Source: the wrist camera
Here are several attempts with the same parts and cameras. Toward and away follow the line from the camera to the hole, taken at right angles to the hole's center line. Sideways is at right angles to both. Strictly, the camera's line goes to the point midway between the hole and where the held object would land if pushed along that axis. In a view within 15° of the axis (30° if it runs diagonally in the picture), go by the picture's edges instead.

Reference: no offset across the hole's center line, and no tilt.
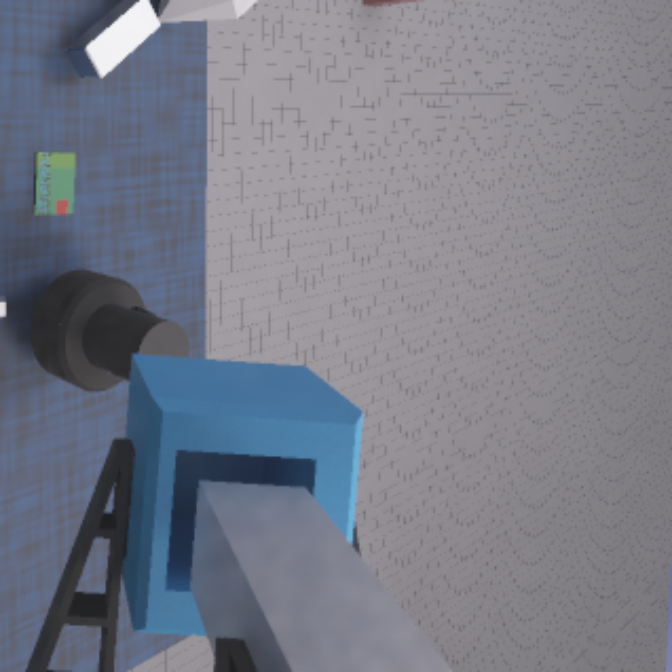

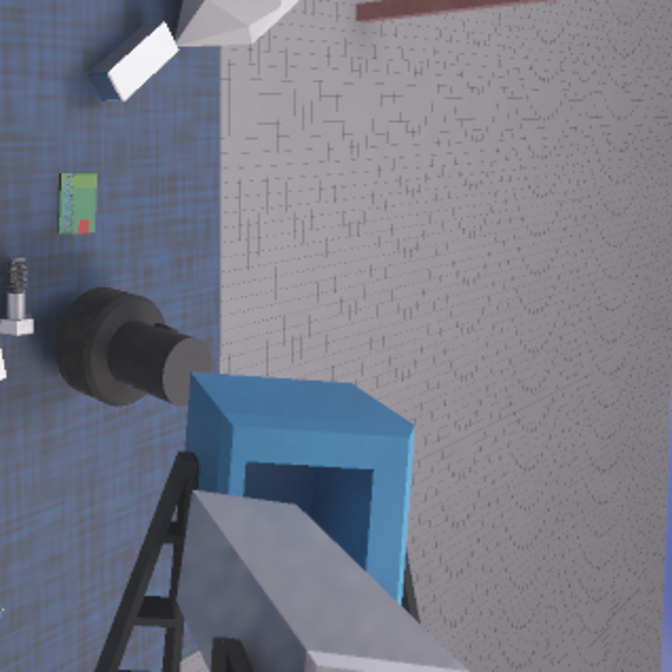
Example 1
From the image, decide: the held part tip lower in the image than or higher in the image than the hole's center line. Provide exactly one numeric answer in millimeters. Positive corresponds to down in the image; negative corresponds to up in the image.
-4
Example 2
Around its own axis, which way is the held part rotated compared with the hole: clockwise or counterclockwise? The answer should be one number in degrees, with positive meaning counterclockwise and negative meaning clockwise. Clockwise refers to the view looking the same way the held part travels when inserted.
-5
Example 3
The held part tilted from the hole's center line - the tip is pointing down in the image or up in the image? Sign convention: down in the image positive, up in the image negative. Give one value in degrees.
4
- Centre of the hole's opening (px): (305, 530)
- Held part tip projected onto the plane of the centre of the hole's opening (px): (214, 510)

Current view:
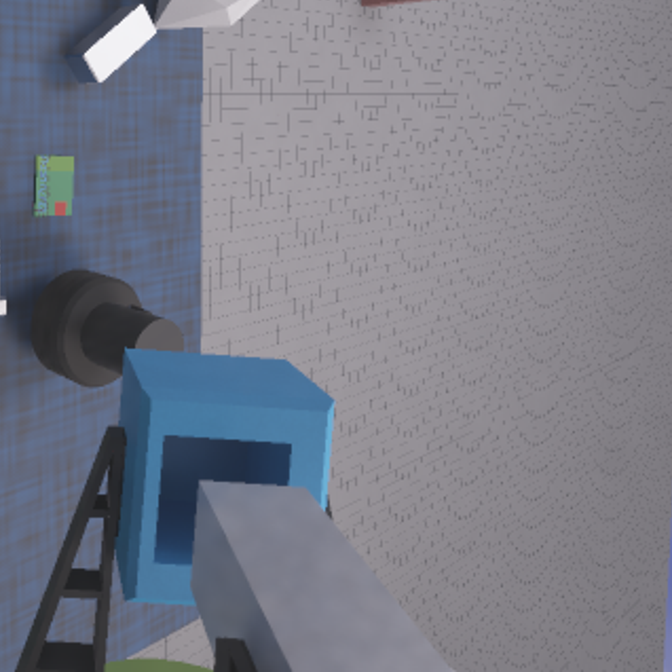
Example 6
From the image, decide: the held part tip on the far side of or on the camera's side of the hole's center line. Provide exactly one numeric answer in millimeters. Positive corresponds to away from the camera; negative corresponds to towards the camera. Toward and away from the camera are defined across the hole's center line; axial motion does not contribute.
-2
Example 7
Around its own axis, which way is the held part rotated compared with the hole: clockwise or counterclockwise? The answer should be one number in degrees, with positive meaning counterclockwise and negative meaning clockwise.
0
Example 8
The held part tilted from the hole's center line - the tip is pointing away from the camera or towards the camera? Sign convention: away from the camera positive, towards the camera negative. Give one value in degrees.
0
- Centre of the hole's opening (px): (222, 503)
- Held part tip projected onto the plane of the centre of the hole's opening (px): (223, 492)

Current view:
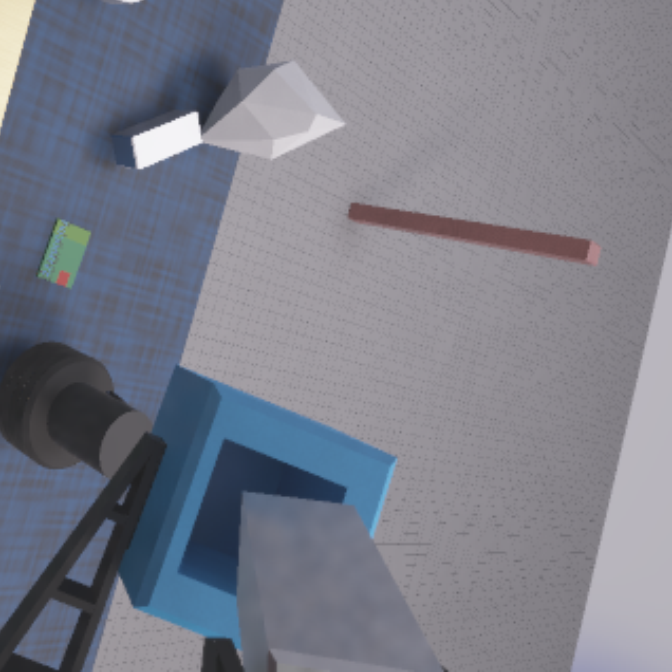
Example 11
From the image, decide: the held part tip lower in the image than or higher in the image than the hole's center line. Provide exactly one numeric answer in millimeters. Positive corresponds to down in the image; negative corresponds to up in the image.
1
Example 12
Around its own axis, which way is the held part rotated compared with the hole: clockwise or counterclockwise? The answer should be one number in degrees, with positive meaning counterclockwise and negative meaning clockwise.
18
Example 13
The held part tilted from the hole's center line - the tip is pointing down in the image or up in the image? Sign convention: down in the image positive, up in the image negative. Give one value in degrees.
-4
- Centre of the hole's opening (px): (263, 529)
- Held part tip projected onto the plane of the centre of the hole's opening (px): (275, 533)

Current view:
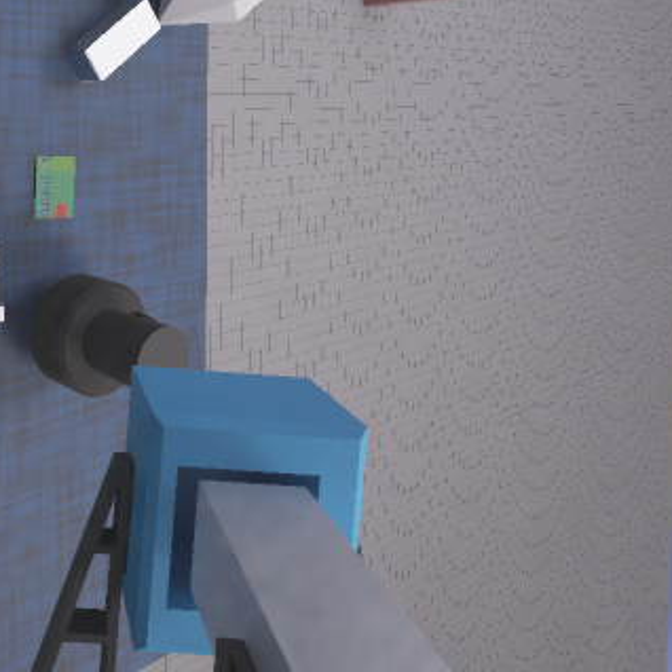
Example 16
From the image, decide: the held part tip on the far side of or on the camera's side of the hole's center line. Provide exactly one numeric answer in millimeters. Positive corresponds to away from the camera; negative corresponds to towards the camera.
-2
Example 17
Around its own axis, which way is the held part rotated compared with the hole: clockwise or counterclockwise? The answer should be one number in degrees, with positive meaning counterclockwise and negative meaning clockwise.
0
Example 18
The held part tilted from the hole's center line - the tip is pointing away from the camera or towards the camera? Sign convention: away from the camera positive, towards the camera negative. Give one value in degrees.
0
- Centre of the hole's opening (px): (243, 542)
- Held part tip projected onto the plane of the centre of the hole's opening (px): (244, 531)

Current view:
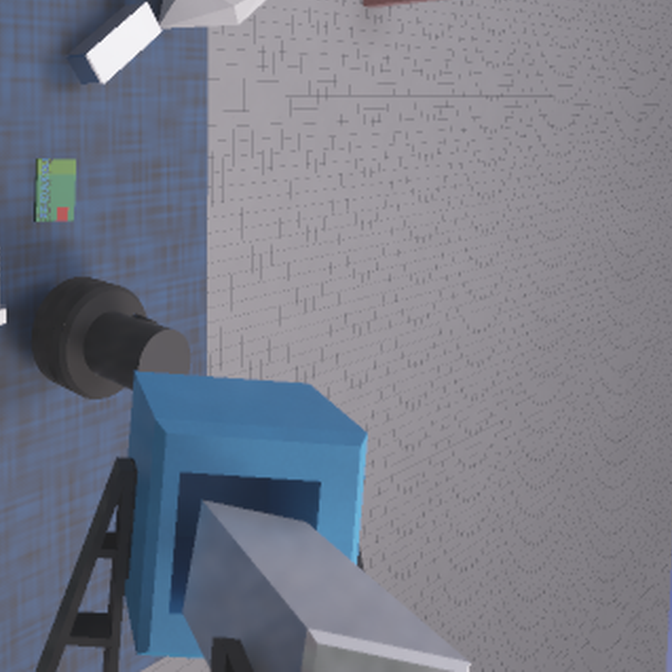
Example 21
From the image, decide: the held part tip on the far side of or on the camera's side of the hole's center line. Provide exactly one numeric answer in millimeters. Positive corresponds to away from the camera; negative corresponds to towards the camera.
1
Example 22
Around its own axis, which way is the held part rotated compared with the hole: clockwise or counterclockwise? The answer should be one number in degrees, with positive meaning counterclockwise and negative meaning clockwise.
-8
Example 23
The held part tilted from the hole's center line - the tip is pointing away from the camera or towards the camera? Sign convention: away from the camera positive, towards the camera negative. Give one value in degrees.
7
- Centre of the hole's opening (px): (244, 547)
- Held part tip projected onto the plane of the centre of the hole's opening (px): (239, 556)

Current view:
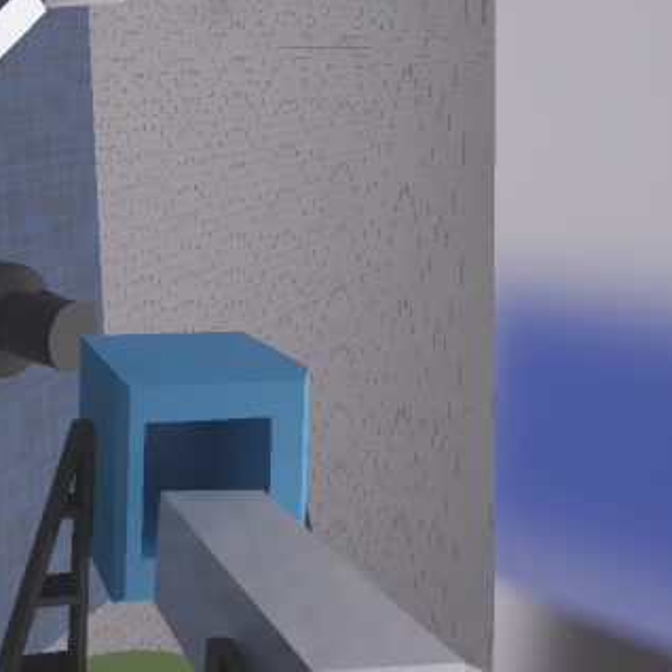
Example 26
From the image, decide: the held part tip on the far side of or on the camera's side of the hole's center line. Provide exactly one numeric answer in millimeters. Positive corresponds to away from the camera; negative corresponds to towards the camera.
1
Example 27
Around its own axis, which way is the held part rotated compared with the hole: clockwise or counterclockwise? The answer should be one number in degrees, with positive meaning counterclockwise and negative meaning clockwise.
-3
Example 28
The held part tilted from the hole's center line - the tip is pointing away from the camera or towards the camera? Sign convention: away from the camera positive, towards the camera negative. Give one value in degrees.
2
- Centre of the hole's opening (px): (207, 487)
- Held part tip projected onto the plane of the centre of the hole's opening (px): (185, 515)

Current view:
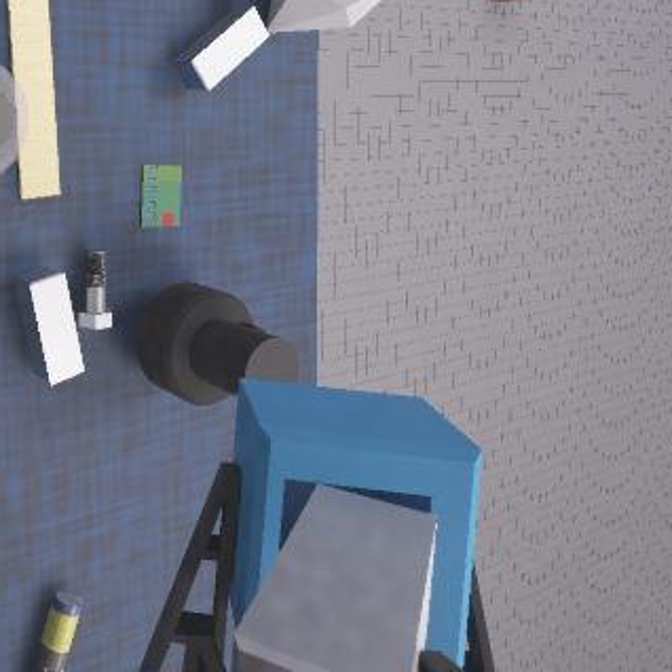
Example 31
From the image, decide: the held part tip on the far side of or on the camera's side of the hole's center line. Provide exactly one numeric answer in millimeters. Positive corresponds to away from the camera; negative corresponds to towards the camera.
-3
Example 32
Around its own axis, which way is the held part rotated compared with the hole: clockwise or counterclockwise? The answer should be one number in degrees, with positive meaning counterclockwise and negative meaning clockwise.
0
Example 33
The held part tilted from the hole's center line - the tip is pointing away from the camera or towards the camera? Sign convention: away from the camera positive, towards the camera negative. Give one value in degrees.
12
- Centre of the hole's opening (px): (351, 557)
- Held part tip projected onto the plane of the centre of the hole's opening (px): (360, 531)
